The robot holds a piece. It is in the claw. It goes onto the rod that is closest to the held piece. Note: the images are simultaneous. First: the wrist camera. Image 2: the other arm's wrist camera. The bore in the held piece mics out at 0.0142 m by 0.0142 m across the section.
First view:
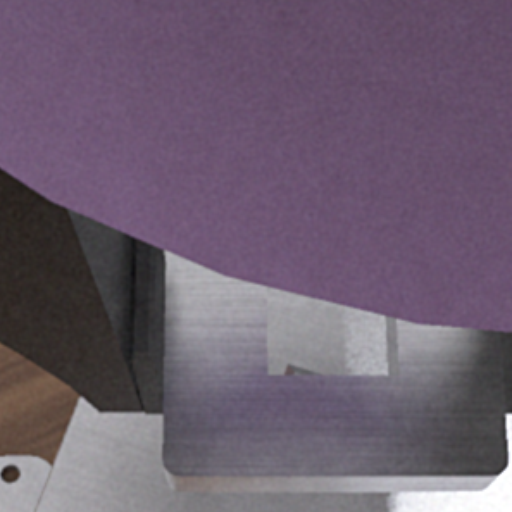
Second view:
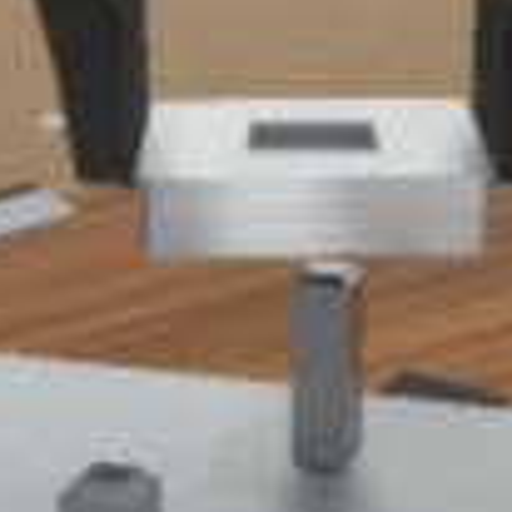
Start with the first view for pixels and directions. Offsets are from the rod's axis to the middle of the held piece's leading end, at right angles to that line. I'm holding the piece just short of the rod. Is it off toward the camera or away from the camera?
It's off away from the camera.
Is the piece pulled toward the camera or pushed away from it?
pushed
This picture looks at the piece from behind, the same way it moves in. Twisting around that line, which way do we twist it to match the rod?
Clockwise.
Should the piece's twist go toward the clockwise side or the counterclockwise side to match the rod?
clockwise
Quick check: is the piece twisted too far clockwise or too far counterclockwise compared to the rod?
counterclockwise
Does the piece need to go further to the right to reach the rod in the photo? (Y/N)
N
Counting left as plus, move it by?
0.8 mm
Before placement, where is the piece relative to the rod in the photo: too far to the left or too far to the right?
It's too far to the right.
